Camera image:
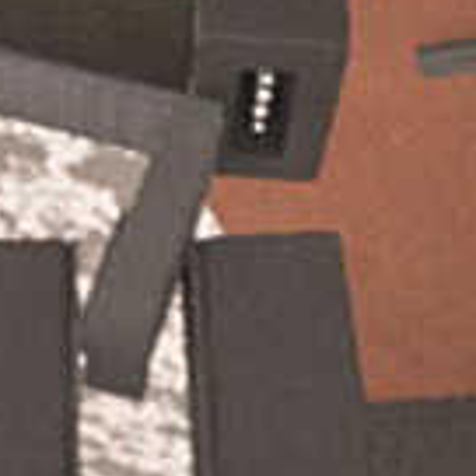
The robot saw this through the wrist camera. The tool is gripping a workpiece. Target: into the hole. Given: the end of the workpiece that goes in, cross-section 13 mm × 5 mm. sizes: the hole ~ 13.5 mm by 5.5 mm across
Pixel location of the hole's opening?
[262, 115]
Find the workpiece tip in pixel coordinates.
[193, 140]
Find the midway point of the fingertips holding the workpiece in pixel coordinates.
[130, 259]
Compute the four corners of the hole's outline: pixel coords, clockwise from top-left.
[240, 68], [300, 72], [282, 158], [227, 154]
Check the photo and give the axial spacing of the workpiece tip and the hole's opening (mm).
2 mm
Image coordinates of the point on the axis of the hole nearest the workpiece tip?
[261, 129]
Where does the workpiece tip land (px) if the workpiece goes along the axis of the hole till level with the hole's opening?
[194, 127]
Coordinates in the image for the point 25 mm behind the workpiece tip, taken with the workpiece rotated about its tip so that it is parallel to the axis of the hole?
[171, 370]
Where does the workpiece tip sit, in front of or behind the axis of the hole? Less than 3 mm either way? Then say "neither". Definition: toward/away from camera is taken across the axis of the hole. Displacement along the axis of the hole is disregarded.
neither
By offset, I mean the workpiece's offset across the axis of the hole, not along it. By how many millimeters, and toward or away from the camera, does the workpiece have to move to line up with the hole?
2 mm toward the camera.
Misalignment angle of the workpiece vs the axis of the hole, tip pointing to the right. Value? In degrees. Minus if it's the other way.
10
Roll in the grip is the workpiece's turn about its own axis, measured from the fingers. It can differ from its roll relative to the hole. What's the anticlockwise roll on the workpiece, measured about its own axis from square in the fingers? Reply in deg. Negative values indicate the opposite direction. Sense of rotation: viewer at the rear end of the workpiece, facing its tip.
-1
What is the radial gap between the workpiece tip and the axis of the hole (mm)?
7 mm
